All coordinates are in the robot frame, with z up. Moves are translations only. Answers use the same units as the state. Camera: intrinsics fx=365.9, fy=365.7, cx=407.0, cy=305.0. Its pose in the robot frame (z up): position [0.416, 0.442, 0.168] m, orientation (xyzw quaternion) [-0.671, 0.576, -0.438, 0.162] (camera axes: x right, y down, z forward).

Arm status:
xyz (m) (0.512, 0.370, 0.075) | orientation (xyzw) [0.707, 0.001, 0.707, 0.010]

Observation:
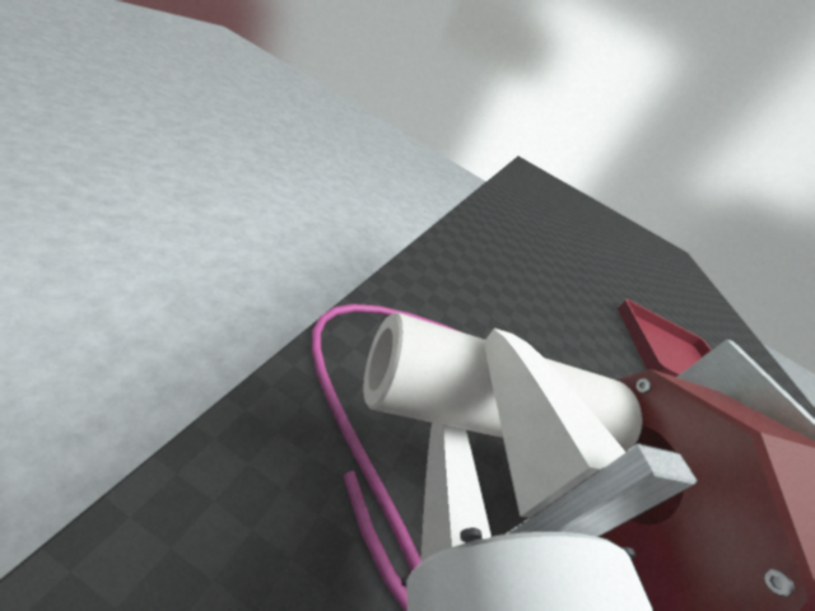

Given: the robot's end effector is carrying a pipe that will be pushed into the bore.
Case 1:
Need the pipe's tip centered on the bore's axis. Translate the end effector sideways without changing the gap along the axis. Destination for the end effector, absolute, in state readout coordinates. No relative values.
(0.488, 0.370, 0.075)
